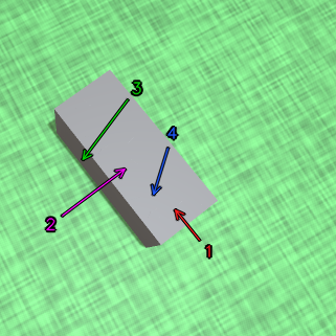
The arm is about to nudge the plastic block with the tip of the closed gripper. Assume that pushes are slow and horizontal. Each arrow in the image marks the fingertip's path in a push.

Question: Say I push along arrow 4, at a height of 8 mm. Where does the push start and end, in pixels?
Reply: From (168, 147) to (153, 194)

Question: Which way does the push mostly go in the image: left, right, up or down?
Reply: down

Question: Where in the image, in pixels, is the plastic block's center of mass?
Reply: (128, 163)

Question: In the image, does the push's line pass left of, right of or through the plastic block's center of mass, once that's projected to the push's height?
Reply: Right of it

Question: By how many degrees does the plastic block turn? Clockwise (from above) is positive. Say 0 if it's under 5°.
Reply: 28
